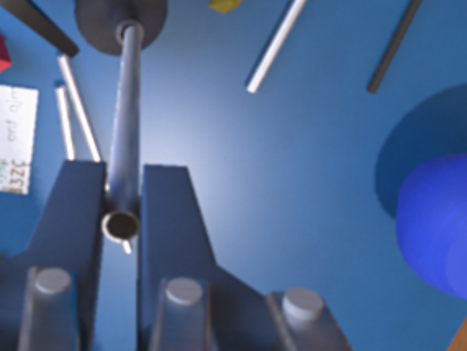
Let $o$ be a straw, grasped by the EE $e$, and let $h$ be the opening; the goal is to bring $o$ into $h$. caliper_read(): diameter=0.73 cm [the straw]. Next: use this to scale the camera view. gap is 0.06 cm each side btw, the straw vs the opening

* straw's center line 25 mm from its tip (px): [131, 48]
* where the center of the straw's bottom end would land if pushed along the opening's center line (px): [132, 33]
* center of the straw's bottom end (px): [132, 34]
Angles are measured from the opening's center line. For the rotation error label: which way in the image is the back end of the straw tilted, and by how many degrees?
Left, 6°
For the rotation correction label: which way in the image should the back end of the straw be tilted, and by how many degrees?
Right, 6°
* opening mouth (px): [129, 34]
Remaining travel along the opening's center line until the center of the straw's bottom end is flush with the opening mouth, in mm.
Can't tell exactly when looking along the axis: roughly 0 to 6 mm. A look from the side would settle it.
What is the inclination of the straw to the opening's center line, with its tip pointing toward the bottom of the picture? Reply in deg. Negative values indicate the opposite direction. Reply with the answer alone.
0
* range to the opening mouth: 25.8 cm
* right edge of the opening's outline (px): [139, 34]
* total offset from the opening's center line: 1.3 mm
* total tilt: 6°
